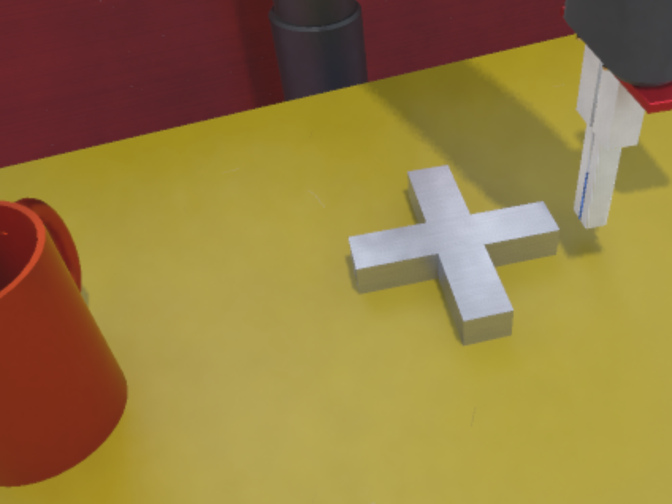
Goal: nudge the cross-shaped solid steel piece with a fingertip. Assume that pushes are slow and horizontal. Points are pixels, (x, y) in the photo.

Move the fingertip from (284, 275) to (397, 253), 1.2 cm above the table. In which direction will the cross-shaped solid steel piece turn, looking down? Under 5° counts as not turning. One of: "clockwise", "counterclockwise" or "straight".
straight
